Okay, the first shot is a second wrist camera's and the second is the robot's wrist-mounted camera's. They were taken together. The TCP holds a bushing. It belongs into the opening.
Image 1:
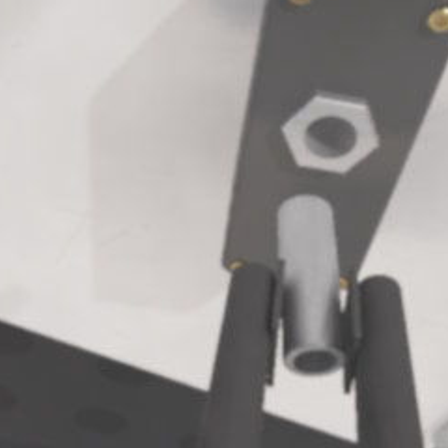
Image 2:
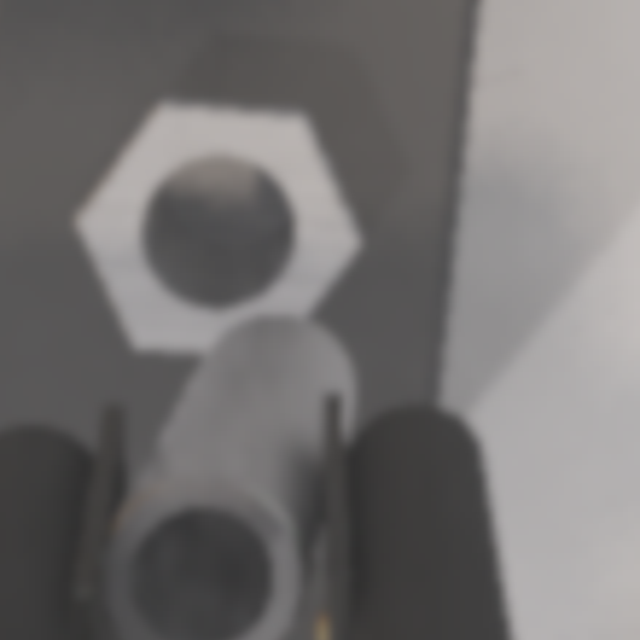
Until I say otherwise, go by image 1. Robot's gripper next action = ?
Tilt the bushing's tail end 4° left, pivoting on its leading end. Move the bushing 5.0 mm right and 4.2 mm farther from the camera. Then guide it straight in.
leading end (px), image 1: (304, 214)
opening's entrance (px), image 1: (330, 138)
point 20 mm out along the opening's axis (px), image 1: (330, 200)
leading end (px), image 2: (275, 392)
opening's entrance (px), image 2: (218, 232)
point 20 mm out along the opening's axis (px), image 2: (199, 302)
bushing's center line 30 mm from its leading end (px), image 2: (206, 567)
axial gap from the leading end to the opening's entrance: 28.3 mm
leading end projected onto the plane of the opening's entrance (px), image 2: (289, 277)
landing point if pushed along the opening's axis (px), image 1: (307, 122)
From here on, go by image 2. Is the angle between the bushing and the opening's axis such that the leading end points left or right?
right
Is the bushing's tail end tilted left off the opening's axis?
yes
